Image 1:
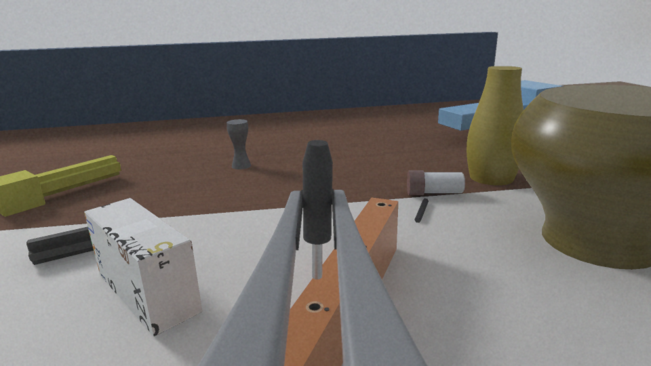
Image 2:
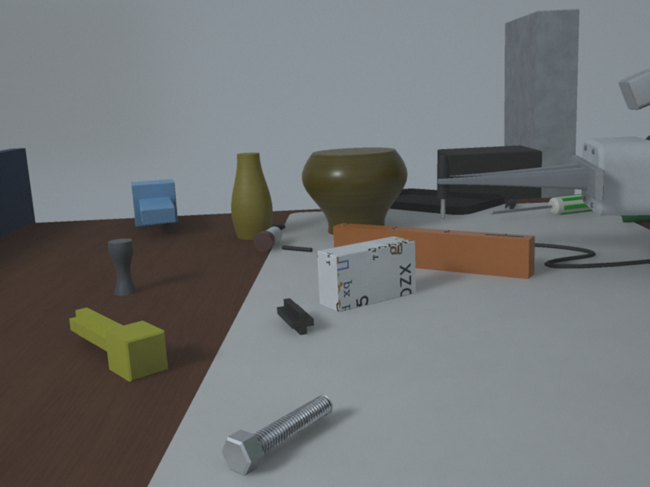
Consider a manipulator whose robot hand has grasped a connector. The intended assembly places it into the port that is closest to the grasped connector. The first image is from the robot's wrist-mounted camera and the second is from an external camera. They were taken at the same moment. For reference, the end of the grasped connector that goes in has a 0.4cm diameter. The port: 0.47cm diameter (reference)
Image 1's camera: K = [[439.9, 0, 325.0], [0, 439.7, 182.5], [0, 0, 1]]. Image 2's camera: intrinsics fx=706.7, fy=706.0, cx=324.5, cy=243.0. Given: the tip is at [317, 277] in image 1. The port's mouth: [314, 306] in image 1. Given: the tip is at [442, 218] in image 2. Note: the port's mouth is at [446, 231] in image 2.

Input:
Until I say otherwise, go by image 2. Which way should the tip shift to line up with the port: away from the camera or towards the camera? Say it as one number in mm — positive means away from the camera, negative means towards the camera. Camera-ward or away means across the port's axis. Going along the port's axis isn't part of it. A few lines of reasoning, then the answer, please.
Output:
Image 2: tip at [442, 218], port at [446, 231]
Image 1: tip at [317, 277], port at [314, 306]
Let g be the gap along the axis, d the offset away from image 2's camera, and s the offset to the right in image 2
s ≈ -3.0 mm
In image 2 it looks 11.6 mm out along the axis: 0.98 g + 0.2 d = 11.6
In image 1 it looks 1.4 mm across the axis (right is positive): 1.0 d - 0.03 s = 1.4
Solving: g = 11.6 mm, d = 1.3 mm
=> -1.3
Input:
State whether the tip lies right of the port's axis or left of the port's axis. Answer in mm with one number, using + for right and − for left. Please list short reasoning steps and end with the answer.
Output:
Tip at [442, 218], port at [446, 231]
Gap along the axis ≈ 11.5 mm
Pushed straight in, it lands at [443, 231]
Its miss has a component of 3.5 px left
Scale that way ≈ 1.16 px/mm
Offset = 3.5 / 1.16 = 3.0 mm
=> -3.0
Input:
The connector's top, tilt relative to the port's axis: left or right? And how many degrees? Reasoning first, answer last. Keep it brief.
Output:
Tip at [442, 218]
50 mm back along its center line: [443, 161]
If it were straight, that would be at [442, 161]
The difference has a component of 1.2 px right
At about 1.18 px/mm, that's 1.2 / 1.18 = 1.0 mm
Its top leans asin(1.0 / 50) = 1° that way, so its tip points left
=> 1° right
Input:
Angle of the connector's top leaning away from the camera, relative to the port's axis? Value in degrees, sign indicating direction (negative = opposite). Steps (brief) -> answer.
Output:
If it were straight, the connector would be seen about 80° from end-on
It's seen about 82° from end-on
Its top leans 82 - 80 = 2° away from the camera, so its tip points towards the camera
=> 2
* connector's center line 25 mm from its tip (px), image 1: [317, 220]
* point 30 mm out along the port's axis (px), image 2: [446, 197]
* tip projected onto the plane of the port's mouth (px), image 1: [318, 302]
